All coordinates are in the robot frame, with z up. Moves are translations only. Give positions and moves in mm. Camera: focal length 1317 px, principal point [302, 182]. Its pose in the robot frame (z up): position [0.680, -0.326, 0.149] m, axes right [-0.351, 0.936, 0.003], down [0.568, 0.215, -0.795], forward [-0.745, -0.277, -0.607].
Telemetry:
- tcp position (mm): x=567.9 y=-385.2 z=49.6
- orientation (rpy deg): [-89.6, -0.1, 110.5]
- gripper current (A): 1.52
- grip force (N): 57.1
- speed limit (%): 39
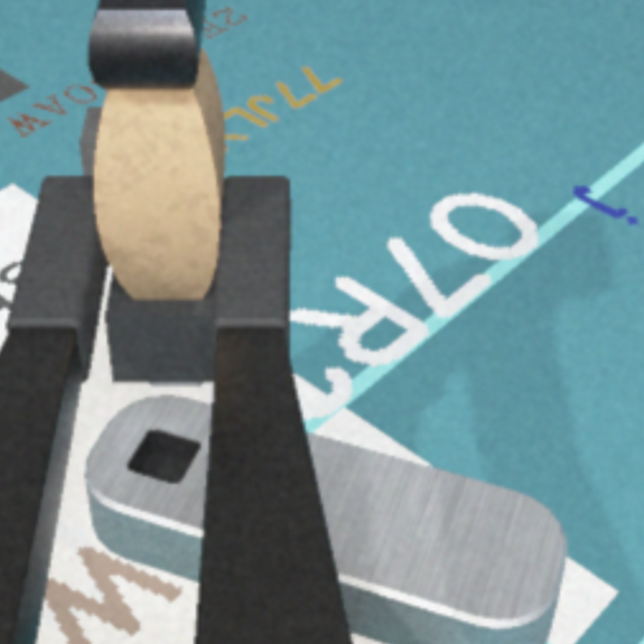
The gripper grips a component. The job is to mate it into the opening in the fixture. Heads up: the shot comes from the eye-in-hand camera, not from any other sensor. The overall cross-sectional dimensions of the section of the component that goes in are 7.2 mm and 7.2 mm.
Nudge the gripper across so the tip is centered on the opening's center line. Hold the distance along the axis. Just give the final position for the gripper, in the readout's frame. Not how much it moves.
x=571.9 y=-386.3 z=49.6
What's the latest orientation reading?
[-89.6, -0.1, 110.5]
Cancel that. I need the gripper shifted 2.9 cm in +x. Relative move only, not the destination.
x=29.0 y=0.0 z=0.0
